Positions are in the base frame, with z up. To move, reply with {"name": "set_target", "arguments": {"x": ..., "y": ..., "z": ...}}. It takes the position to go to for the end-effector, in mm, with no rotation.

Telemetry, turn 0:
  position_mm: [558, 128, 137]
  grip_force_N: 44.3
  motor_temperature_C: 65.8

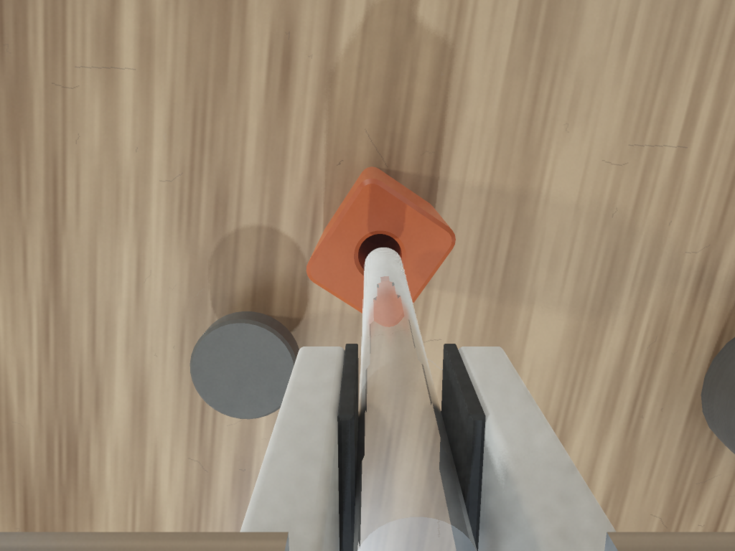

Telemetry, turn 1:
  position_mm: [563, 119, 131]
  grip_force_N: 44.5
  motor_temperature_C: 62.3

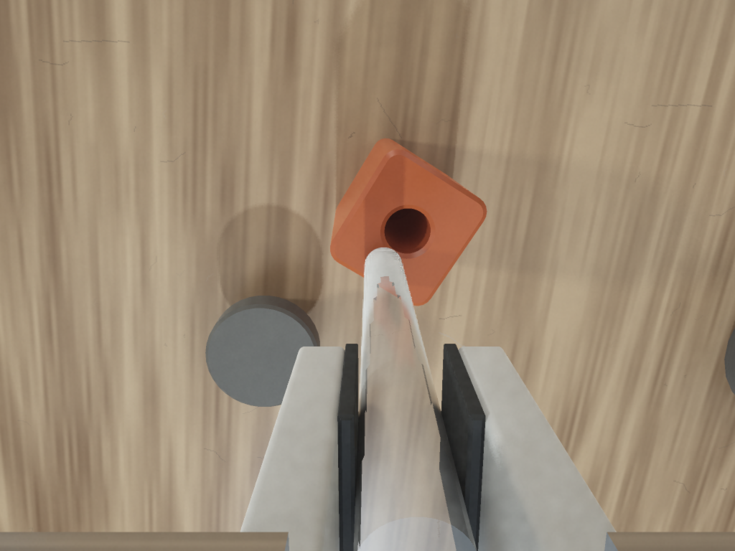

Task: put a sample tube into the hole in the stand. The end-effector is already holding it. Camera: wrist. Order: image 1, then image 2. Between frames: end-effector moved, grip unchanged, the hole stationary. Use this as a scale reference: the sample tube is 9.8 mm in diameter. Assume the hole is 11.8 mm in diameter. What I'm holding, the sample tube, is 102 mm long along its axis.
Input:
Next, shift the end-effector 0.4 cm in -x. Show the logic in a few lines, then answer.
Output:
Now at [563, 119, 131]
Move by [-4, 0, 0]
x: 563 - 4 = 559
y: 119 + 0 = 119
z: 131 + 0 = 131
=> {"name": "set_target", "arguments": {"x": 559, "y": 119, "z": 131}}
